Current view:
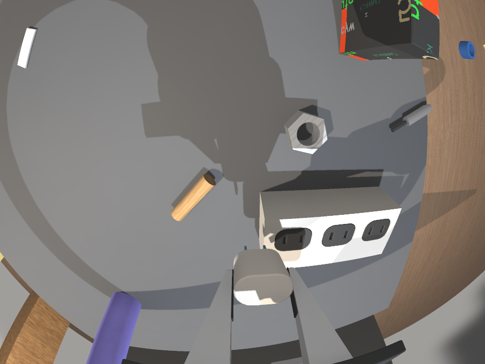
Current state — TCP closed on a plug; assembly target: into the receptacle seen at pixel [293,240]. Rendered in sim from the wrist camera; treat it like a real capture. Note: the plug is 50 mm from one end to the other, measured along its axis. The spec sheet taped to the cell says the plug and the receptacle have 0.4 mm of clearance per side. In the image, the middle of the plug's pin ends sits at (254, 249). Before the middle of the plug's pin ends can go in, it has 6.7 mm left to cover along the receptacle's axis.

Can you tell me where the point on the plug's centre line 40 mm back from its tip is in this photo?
(261, 280)
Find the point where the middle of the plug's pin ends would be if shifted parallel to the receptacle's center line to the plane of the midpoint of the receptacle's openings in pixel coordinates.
(254, 242)
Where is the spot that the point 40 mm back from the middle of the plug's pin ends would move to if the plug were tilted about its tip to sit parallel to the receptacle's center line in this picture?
(258, 299)
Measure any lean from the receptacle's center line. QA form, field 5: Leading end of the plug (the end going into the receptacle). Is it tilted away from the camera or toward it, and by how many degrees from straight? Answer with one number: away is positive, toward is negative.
21°
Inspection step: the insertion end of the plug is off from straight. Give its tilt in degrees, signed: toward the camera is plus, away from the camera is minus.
-21°
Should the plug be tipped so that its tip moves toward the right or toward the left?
Its tip should move toward the right.
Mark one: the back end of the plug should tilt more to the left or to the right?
left
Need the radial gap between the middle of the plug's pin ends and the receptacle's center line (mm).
28.4 mm
